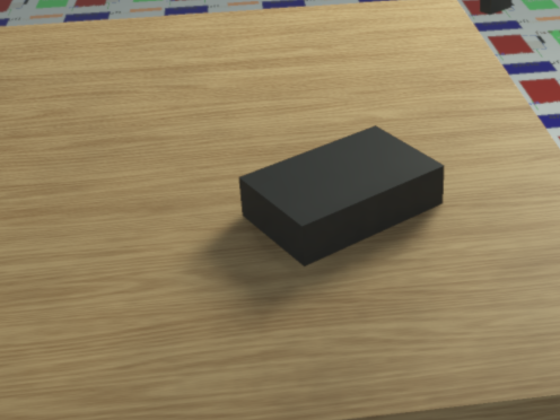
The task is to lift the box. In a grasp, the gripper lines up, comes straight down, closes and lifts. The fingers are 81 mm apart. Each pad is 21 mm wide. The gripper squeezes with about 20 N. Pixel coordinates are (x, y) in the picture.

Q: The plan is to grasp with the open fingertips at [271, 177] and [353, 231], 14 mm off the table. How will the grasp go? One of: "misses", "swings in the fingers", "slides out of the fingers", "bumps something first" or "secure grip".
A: secure grip
